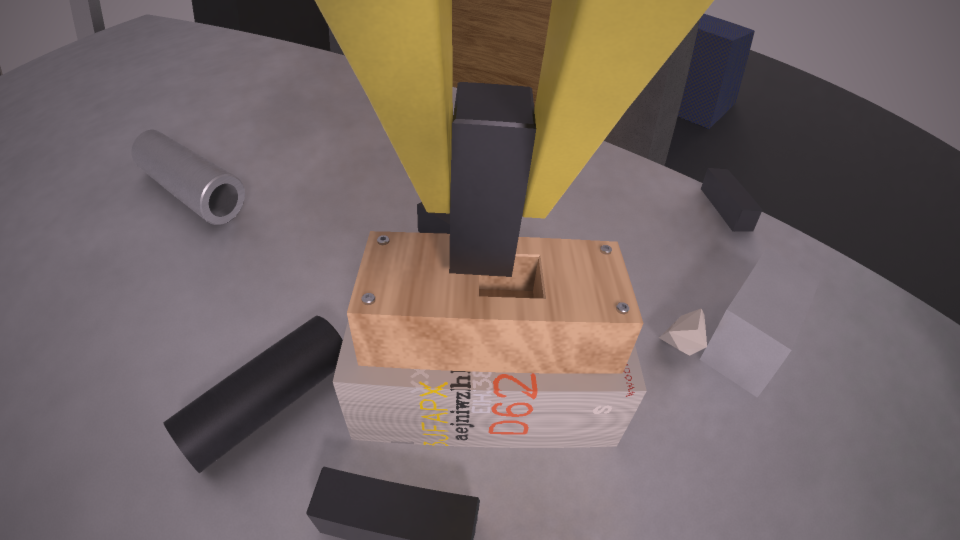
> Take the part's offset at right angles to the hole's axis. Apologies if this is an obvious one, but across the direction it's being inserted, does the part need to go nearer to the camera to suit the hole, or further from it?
further
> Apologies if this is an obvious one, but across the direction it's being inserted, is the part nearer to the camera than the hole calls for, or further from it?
nearer
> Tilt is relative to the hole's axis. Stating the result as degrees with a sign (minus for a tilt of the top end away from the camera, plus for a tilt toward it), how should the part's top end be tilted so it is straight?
-9°
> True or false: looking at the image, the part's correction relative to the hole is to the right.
True
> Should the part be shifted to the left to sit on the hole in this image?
No
